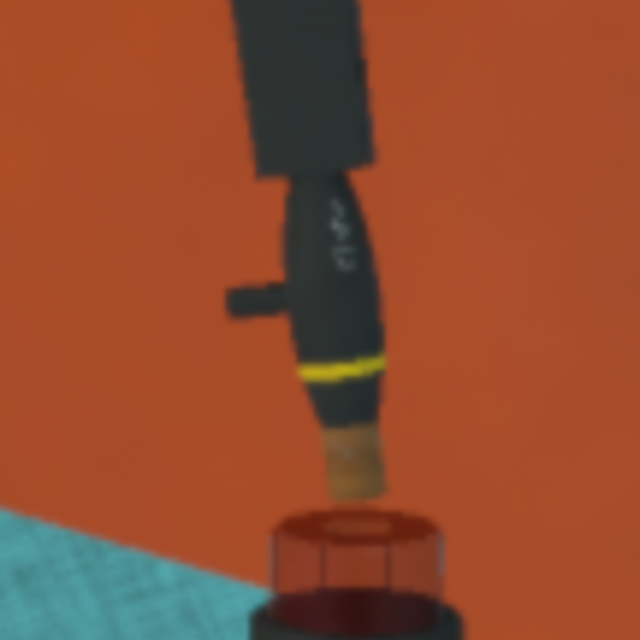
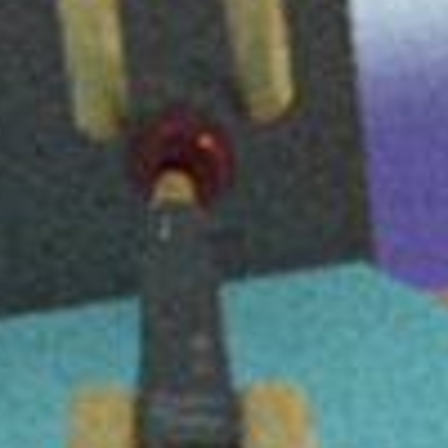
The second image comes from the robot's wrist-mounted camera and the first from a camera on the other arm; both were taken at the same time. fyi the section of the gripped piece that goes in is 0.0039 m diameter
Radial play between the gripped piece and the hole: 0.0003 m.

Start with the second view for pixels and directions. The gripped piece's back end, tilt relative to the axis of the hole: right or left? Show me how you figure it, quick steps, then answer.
Tip at (173, 188)
50 mm back along its center line: (184, 387)
If it were straight, that would be at (108, 379)
The difference has a component of 73.8 px right
At about 11.16 px/mm, that's 73.8 / 11.16 = 6.6 mm
Its back end leans asin(6.6 / 50) = 8° that way, so its tip points left
Answer: right
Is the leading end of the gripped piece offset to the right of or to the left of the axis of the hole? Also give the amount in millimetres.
right, 0.4 mm
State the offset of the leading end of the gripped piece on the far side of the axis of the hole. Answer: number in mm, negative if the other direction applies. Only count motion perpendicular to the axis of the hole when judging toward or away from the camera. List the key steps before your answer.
The second view: tip at (173, 188), hole at (174, 174)
The first view: tip at (358, 496), hole at (357, 526)
Let g be the gap along the axis, d the offset away from the second view's camera, and s the offset to the right in the second view
s ≈ 0.4 mm
In the second view it looks 1.6 mm out along the axis: 0.35 g + 0.93 d = 1.6
In the first view it looks 2.0 mm out along the axis: 0.97 g + 0.21 d + 0.1 s = 2.0
Solving: g = 1.8 mm, d = 1.0 mm
Answer: 1.0
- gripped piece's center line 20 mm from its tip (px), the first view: (320, 196)
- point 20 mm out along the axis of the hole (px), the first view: (360, 224)
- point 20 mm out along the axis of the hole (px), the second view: (152, 238)
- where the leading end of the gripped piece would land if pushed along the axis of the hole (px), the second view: (175, 183)
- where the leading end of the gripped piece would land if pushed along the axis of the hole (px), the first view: (358, 522)
